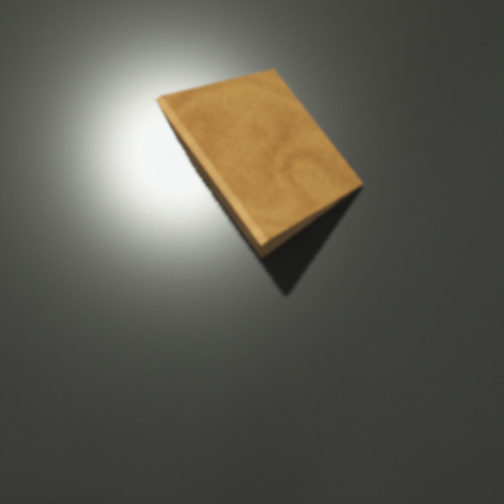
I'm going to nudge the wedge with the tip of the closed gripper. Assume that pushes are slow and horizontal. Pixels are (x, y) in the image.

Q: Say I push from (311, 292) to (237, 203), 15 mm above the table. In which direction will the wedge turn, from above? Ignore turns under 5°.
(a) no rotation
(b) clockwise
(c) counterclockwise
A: b

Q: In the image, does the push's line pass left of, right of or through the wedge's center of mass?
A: Left of it

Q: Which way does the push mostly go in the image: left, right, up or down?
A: up
